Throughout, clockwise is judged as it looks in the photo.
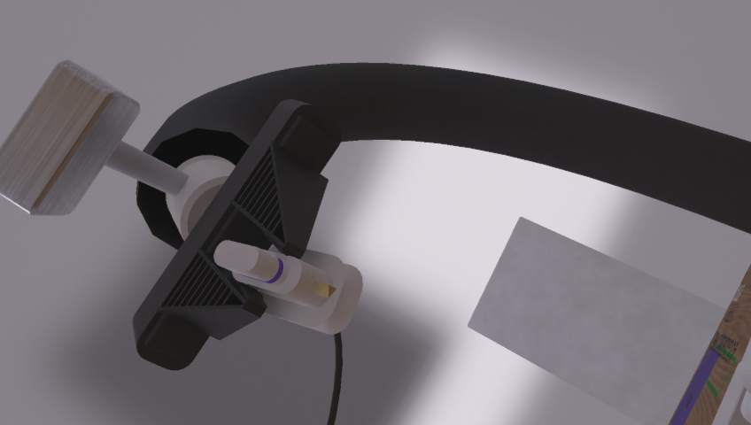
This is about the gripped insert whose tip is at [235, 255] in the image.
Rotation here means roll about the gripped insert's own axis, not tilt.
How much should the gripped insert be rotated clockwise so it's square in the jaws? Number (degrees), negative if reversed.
19
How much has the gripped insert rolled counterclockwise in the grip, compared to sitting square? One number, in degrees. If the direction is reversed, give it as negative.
19
